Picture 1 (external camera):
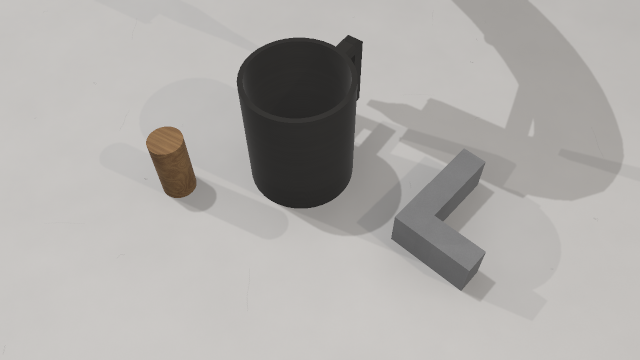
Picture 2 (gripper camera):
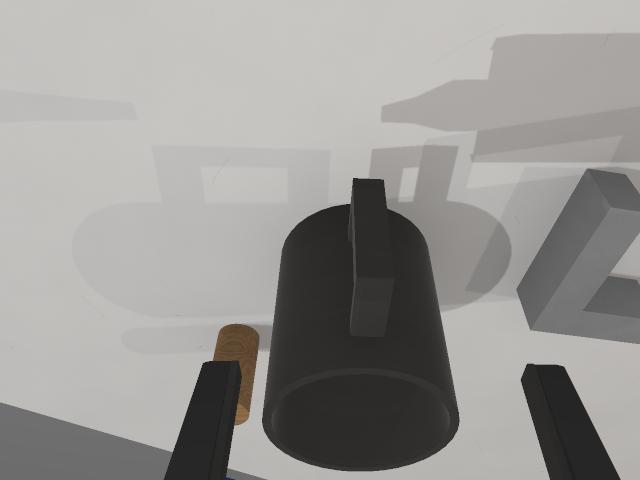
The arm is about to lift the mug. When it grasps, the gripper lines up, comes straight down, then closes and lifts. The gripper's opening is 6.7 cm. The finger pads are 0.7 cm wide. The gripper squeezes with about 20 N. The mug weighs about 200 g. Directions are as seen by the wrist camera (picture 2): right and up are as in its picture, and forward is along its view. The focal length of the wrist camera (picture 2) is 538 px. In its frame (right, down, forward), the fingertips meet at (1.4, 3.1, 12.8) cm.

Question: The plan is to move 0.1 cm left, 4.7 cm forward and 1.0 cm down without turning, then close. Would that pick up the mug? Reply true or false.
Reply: false

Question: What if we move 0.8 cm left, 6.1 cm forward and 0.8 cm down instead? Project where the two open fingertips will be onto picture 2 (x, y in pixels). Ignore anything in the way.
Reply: (243, 349) and (433, 351)

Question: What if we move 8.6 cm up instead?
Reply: (240, 8) and (522, 5)
